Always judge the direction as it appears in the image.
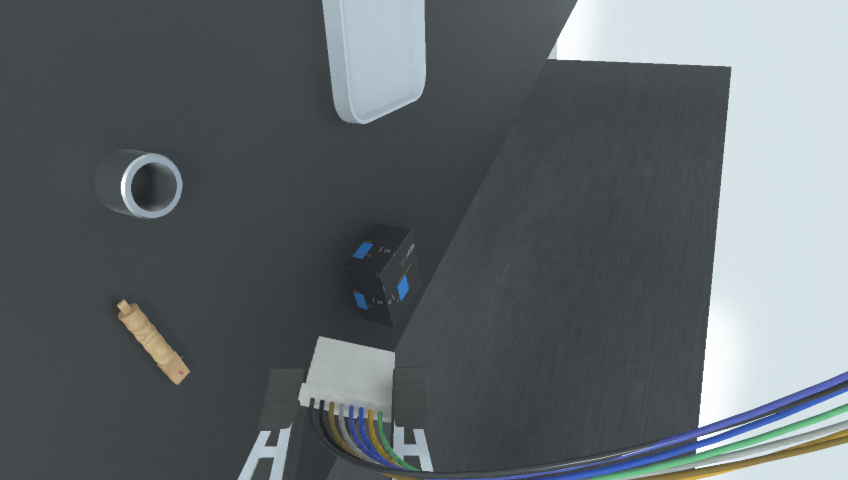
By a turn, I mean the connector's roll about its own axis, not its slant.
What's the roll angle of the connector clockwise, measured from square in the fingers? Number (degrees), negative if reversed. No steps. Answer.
+16
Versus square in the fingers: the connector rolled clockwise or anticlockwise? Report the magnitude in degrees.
Clockwise, 16°
